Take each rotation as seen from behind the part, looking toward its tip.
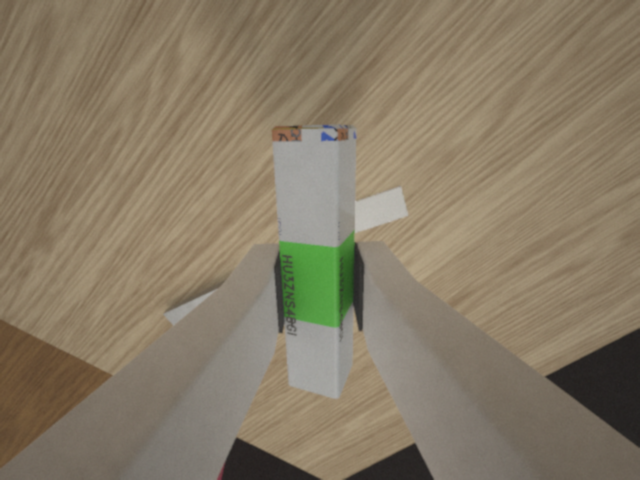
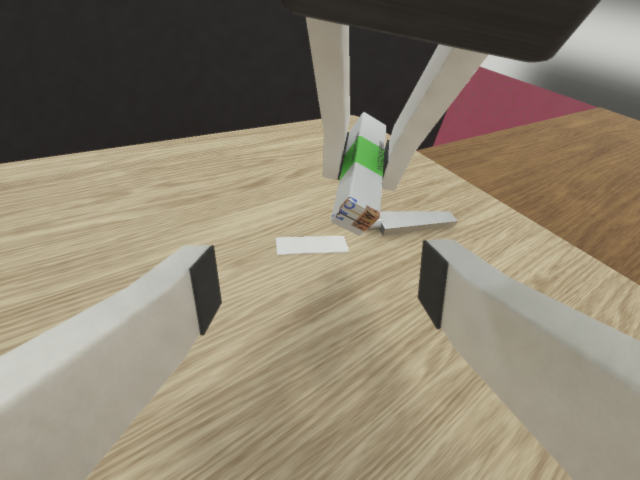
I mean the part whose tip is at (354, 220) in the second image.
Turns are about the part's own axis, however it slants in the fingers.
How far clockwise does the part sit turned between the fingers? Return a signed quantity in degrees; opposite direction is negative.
-22

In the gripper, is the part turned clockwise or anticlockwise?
Anticlockwise
